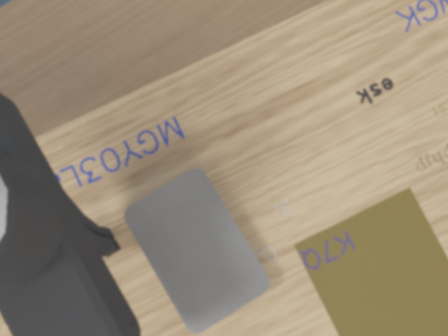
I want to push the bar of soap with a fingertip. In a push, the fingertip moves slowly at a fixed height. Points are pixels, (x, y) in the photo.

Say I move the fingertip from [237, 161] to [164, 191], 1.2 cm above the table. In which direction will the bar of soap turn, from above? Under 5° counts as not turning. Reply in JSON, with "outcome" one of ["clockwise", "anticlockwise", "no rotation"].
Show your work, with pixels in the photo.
In the photo, it goes mostly left.
The center of mass is at [198, 249].
The push's line passes above the center of mass.
Pushing left, above the center of mass, turns it counterclockwise.
Answer: {"outcome": "anticlockwise"}
